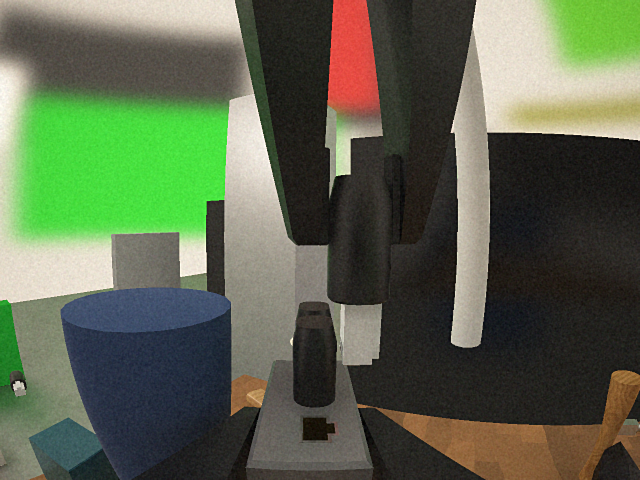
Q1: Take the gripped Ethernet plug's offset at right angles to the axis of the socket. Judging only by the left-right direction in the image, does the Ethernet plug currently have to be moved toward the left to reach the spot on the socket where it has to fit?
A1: Yes
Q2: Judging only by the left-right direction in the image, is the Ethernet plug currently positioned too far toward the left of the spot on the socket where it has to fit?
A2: No
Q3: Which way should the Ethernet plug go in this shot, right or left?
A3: It should go left.
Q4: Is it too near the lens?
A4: Yes
